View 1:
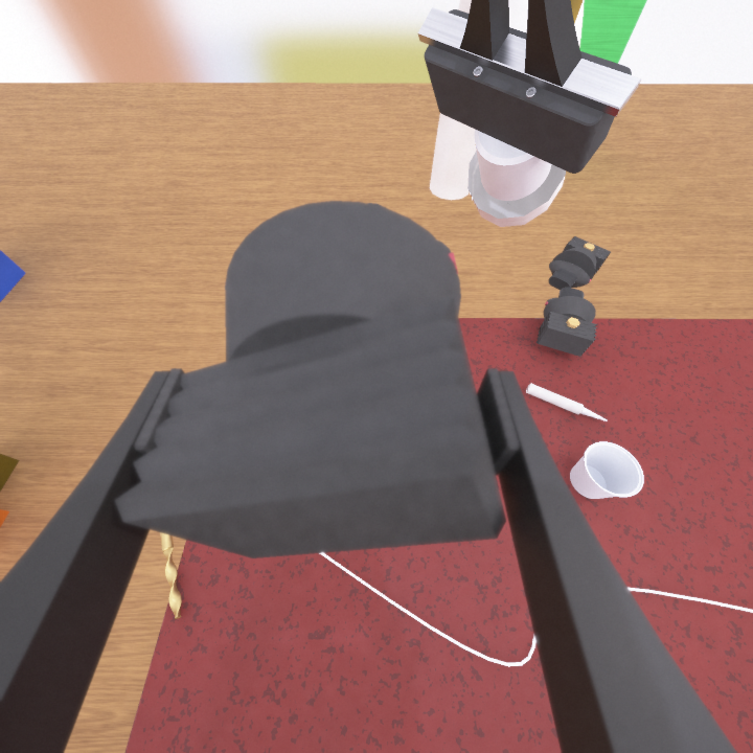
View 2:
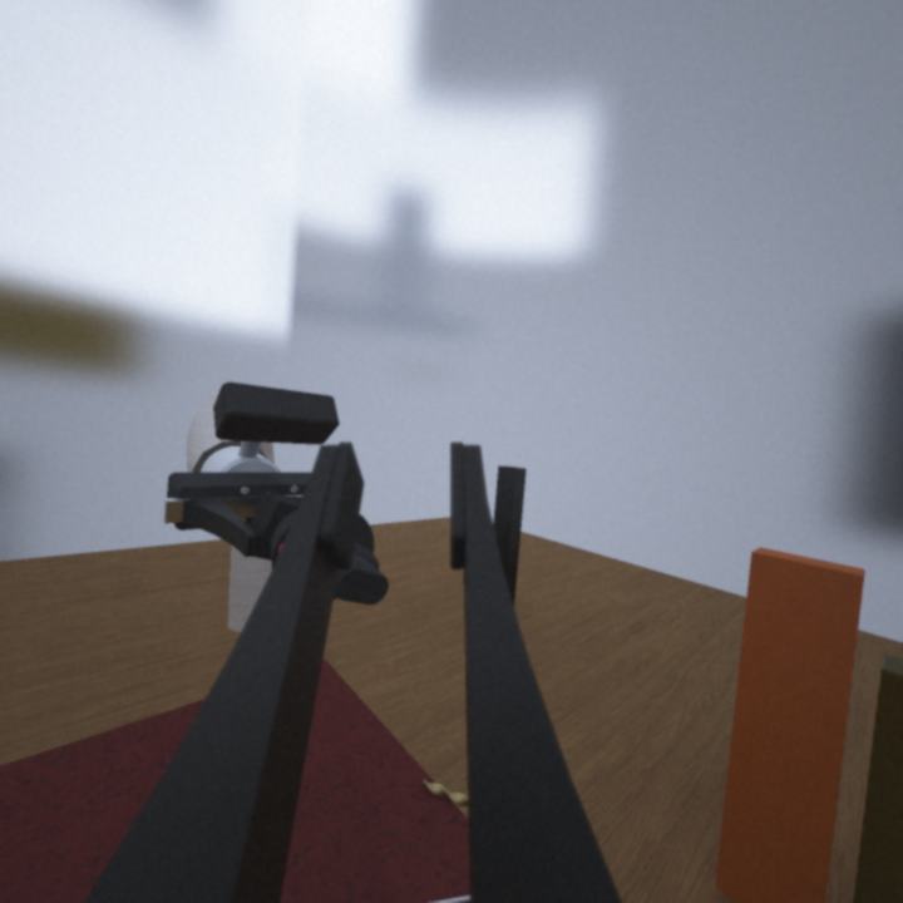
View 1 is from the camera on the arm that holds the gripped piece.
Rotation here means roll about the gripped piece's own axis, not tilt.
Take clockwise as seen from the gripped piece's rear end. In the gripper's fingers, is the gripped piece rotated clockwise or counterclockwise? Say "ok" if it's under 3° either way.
counterclockwise

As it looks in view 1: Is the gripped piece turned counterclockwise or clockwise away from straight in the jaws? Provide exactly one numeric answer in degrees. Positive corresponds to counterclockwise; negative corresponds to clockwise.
21

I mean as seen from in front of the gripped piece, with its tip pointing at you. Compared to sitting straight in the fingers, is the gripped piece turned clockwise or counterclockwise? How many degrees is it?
21° clockwise

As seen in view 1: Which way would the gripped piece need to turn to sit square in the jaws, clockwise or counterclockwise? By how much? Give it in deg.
21° clockwise
